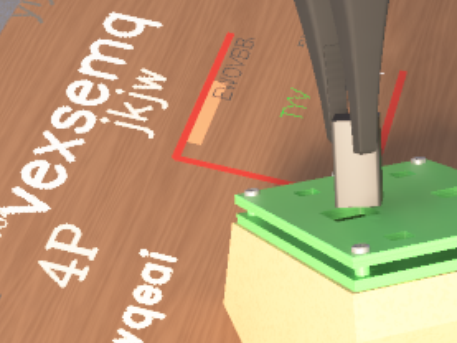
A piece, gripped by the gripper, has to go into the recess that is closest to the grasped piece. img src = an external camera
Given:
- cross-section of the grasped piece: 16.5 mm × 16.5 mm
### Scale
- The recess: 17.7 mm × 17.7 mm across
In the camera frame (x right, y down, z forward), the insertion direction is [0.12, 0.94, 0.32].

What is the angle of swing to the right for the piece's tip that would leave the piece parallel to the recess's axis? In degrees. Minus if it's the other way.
2

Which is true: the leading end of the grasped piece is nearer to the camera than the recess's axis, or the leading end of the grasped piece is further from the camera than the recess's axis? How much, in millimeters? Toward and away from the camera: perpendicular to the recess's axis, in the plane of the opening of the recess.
Can't tell exactly from this view: somewhere between 2.0 mm further and 13.0 mm further. A closer look or another angle would help.

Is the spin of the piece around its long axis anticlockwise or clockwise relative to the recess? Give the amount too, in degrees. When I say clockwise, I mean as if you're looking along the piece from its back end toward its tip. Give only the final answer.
28° clockwise

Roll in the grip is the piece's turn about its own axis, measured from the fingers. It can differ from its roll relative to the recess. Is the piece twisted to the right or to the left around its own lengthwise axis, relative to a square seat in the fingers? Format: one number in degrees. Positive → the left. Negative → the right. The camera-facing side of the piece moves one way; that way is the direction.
26
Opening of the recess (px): (349, 212)
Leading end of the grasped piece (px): (359, 202)
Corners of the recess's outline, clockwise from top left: (317, 212), (361, 203), (382, 213), (337, 222)
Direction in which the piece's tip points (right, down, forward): [0.08, 0.95, 0.31]
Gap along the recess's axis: 2.7 mm
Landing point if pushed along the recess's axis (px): (360, 209)
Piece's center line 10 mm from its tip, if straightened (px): (357, 175)
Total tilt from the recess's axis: 2°
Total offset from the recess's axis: 5.6 mm
